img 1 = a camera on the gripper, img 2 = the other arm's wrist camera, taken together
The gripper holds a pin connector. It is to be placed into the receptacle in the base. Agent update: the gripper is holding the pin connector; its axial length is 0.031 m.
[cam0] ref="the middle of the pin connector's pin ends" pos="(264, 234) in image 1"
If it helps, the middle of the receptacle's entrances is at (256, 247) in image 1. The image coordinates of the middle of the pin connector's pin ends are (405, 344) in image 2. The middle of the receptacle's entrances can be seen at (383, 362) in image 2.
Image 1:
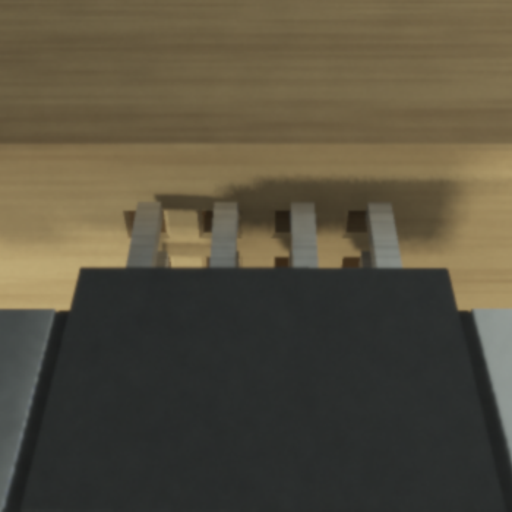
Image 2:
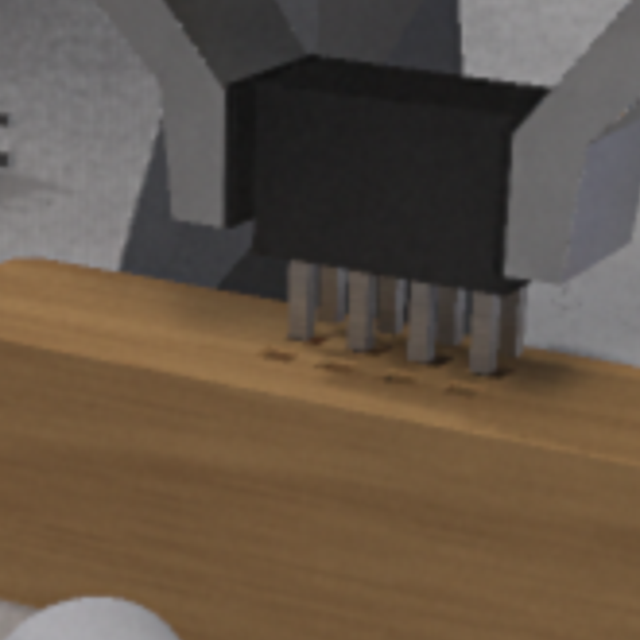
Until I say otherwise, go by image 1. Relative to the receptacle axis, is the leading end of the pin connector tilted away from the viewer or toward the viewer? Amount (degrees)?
0°
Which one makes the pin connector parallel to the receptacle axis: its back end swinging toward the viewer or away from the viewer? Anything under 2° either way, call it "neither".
neither
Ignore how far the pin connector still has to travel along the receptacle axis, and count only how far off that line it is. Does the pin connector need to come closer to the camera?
No.
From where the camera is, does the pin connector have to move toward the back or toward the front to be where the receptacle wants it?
back
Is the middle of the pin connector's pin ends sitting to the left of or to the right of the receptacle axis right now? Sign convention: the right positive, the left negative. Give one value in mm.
+0.9
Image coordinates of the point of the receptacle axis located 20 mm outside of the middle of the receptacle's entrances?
(254, 419)
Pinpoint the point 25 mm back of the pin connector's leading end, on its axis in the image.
(263, 471)
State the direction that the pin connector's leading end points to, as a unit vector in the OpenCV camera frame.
[0.00, -0.65, 0.76]
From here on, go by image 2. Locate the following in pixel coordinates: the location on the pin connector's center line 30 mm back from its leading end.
(416, 96)
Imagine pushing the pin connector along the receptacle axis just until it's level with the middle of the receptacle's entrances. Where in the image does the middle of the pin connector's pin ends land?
(404, 355)
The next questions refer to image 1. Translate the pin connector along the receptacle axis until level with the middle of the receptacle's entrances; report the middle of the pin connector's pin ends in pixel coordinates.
(264, 225)
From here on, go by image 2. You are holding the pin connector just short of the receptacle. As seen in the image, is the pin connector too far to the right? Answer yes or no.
Yes
